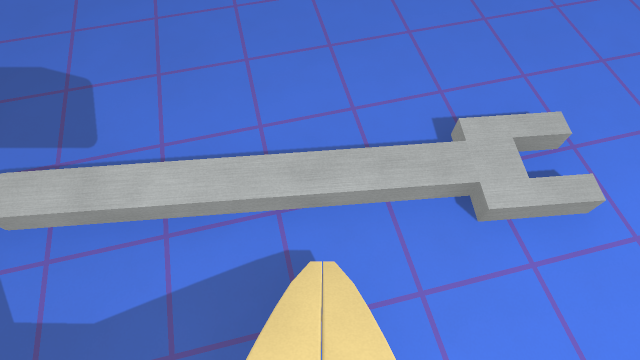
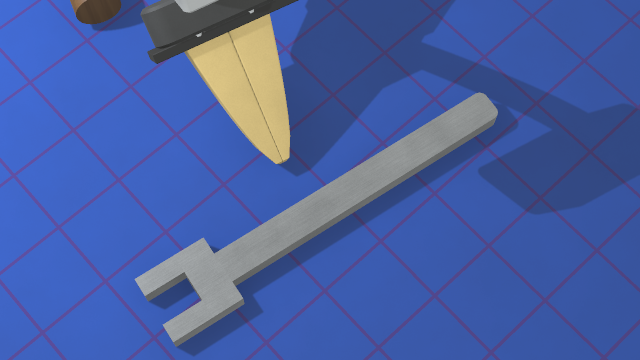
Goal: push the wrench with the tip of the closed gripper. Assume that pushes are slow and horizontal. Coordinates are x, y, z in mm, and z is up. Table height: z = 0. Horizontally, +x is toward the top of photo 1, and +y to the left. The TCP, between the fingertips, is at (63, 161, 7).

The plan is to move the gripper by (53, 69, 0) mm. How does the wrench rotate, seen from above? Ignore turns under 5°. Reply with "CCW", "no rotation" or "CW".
CW

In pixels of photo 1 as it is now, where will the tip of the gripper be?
(163, 155)
